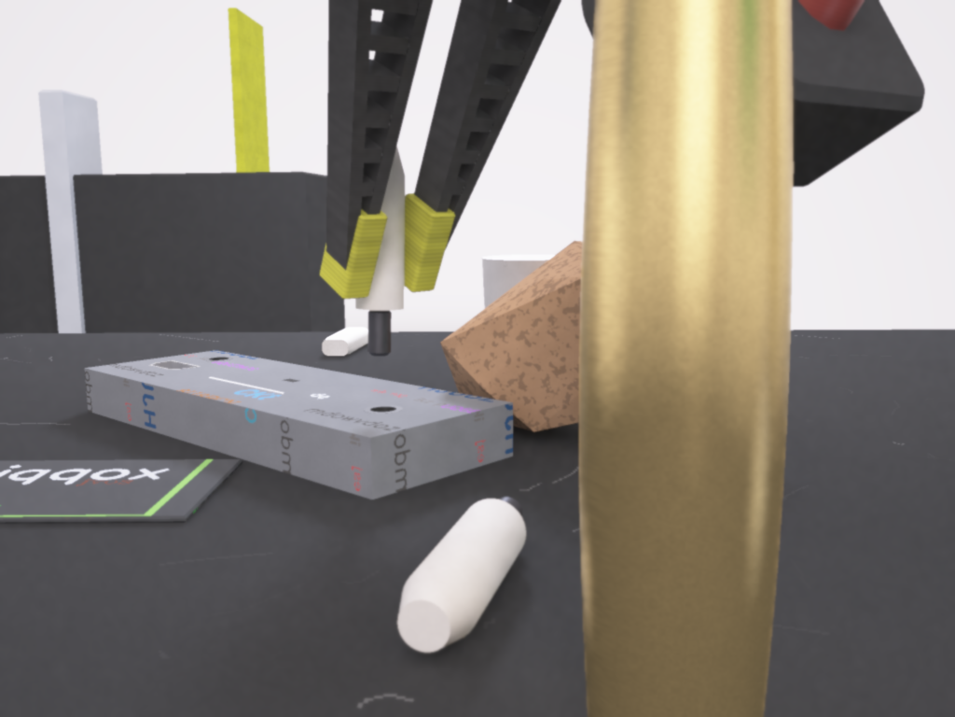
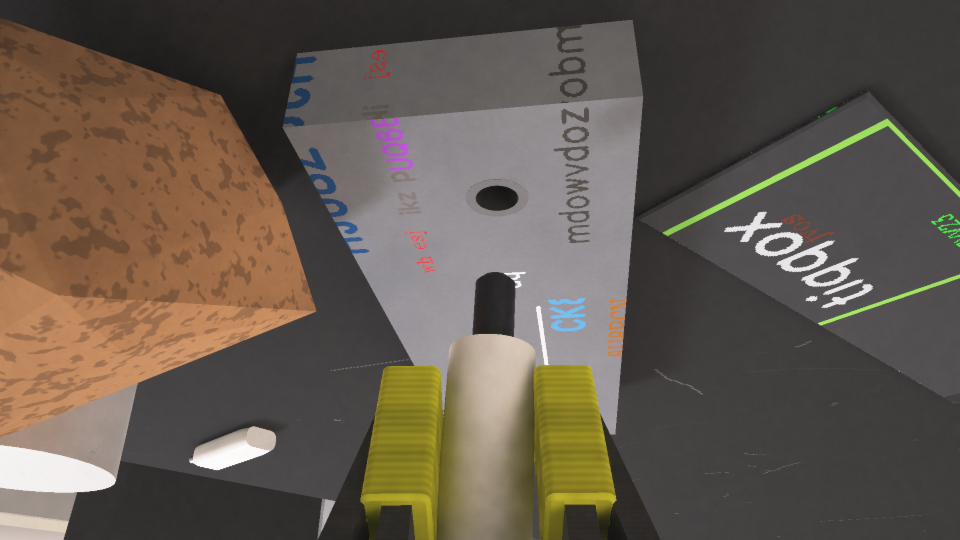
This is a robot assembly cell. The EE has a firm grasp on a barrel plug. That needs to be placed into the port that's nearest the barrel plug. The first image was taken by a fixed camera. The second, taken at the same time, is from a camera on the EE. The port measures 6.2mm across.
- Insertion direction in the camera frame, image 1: [0.01, 0.99, 0.16]
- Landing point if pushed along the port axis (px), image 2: (496, 203)
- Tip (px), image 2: (495, 278)
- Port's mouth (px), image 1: (383, 409)
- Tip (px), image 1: (379, 355)
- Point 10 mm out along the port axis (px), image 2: (497, 257)
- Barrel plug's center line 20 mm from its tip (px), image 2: (488, 419)

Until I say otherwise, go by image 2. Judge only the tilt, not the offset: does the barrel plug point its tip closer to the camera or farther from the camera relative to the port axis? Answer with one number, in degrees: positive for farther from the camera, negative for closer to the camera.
0

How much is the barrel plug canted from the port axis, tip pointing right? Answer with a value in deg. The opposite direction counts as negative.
2
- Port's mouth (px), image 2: (497, 198)
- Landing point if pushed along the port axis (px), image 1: (380, 408)

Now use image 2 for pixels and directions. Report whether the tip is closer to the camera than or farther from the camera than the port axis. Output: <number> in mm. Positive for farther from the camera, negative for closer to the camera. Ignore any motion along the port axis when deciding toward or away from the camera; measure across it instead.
1

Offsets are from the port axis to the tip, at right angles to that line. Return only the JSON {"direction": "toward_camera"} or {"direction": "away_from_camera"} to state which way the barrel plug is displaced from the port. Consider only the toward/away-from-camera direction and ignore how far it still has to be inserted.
{"direction": "away_from_camera"}
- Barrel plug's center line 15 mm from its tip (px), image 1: (379, 291)

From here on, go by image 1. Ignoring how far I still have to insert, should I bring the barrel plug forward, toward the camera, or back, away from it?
I should bring it forward.

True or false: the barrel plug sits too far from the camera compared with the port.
True

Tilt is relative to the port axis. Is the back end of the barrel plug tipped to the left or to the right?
right

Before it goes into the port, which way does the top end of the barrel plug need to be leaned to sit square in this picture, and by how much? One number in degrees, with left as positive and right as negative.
2°
